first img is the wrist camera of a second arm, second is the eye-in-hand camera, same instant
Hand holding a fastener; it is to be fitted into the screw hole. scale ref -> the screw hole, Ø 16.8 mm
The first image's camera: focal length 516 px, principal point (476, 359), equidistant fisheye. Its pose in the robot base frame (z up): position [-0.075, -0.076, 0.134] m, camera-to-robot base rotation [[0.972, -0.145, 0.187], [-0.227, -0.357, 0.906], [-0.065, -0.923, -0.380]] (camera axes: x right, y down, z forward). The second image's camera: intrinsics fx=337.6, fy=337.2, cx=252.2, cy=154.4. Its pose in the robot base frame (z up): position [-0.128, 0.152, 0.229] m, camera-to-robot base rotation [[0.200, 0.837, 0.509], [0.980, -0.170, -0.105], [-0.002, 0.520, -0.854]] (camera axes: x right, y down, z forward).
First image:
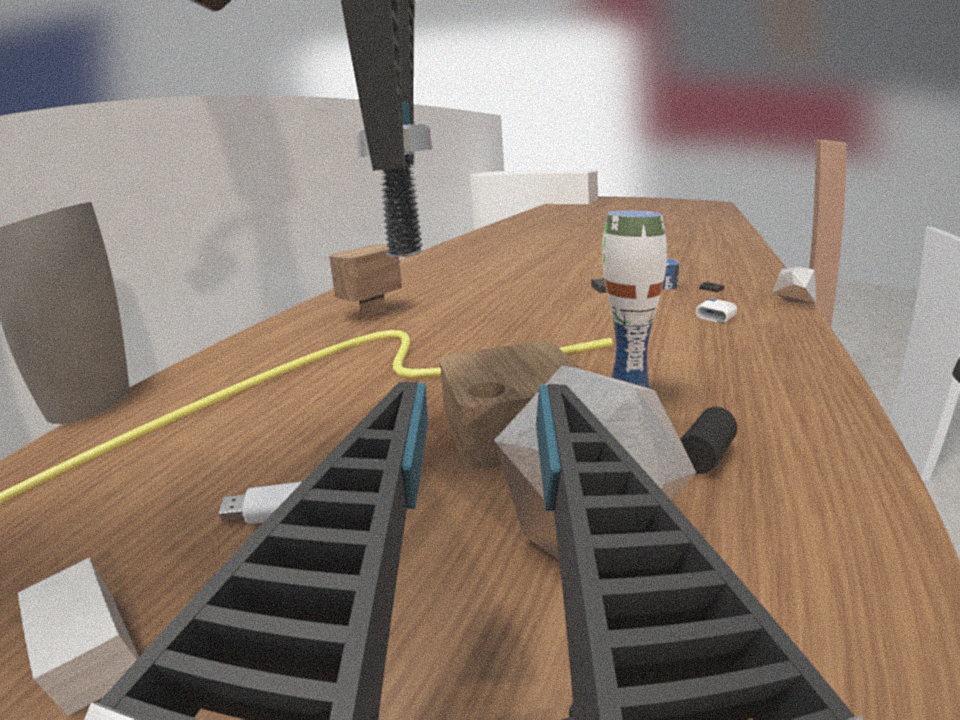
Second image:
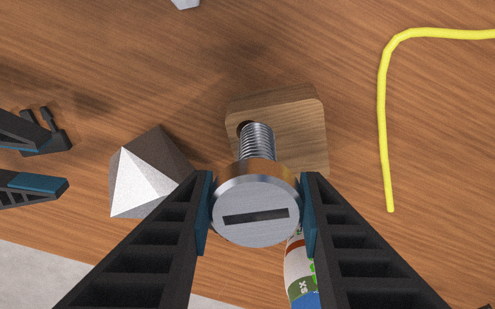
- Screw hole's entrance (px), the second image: (249, 131)
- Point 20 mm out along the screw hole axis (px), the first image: (484, 348)
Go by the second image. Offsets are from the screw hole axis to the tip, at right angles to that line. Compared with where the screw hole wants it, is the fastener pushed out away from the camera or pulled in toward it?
Pulled in
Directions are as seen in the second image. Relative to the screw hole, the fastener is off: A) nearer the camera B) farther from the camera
A
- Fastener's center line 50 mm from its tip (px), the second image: (255, 210)
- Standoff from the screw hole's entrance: 63.7 mm
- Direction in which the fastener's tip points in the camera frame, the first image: [0.06, 0.92, 0.40]
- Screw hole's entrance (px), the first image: (486, 389)
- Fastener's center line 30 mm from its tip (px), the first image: (398, 182)
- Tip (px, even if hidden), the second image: (257, 136)
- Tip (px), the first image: (405, 253)
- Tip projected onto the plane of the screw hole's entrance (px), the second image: (256, 87)
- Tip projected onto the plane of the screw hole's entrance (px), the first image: (420, 390)
